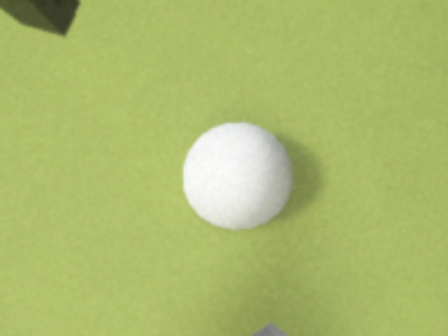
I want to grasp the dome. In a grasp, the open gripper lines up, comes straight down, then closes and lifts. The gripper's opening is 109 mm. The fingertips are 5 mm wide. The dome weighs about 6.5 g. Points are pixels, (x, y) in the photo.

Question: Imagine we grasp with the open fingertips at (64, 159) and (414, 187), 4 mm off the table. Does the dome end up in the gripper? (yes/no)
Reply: yes
